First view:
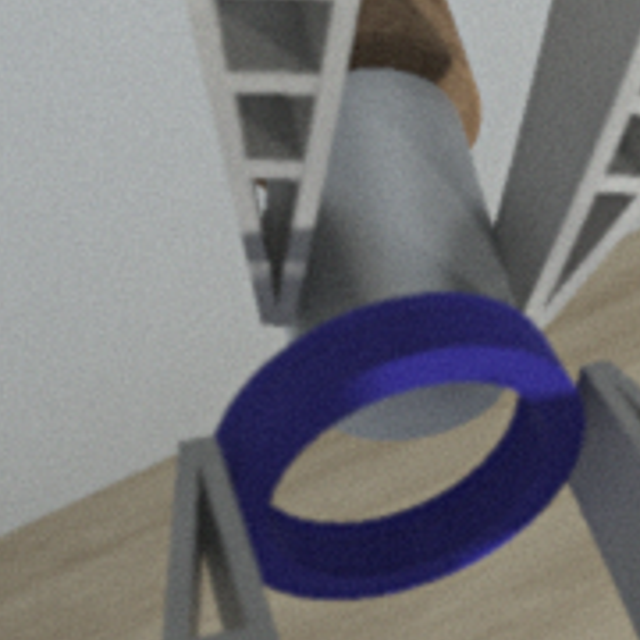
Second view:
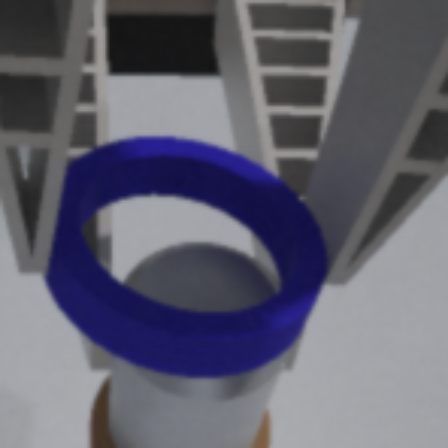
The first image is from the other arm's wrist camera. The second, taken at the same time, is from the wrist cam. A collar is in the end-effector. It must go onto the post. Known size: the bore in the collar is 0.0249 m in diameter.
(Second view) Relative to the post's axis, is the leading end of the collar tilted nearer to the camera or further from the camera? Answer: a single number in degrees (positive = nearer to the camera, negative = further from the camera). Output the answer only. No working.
13
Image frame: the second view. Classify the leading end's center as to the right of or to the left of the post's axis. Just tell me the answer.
Left
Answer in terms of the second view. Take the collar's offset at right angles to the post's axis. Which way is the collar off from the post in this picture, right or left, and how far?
Left, 4.1 mm
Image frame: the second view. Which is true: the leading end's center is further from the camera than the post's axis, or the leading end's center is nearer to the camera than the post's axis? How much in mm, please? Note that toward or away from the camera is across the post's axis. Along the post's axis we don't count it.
1.4 mm further
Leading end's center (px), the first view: [387, 431]
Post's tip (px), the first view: [412, 389]
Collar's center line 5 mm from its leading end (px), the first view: [405, 474]
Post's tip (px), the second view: [206, 309]
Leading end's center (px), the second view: [177, 268]
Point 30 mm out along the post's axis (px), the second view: [236, 148]
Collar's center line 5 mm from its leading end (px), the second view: [187, 237]
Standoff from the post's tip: 5.8 mm
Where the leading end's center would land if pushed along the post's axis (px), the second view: [174, 294]
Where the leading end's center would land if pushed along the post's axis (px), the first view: [378, 376]
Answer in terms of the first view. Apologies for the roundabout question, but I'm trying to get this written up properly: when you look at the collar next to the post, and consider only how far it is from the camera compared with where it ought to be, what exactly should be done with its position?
Move it farther from the camera
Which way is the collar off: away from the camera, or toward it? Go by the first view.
toward
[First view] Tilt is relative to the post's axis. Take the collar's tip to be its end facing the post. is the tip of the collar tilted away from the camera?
yes
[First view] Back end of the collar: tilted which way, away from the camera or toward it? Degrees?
Toward the camera, 8°
